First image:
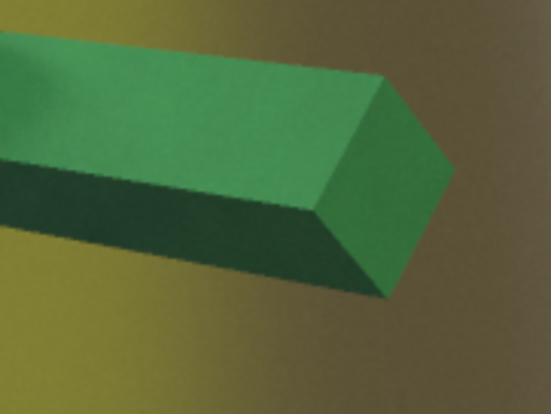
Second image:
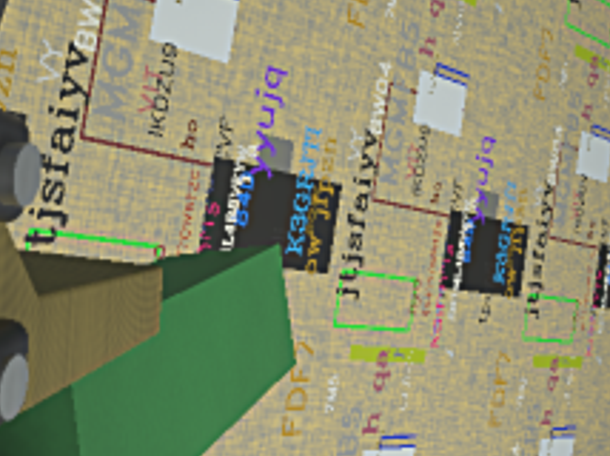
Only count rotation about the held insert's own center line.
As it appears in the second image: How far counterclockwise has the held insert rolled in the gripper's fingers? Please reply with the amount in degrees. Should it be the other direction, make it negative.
12
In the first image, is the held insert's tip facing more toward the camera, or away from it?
Toward
